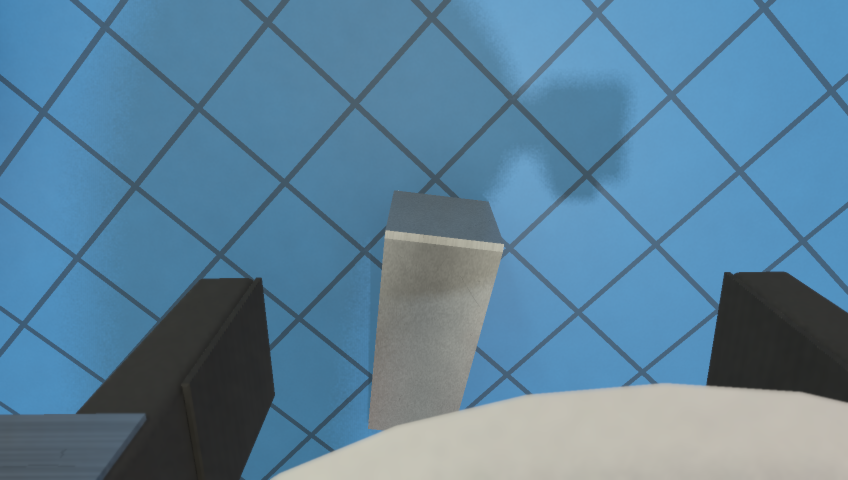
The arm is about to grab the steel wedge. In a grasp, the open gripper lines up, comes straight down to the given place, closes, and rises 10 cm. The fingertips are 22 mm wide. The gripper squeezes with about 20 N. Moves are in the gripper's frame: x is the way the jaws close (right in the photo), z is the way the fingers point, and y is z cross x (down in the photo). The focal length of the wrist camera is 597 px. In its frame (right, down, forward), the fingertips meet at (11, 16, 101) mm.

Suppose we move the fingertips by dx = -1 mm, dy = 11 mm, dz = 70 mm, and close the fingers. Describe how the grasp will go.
It's held firmly, and lifts cleanly.
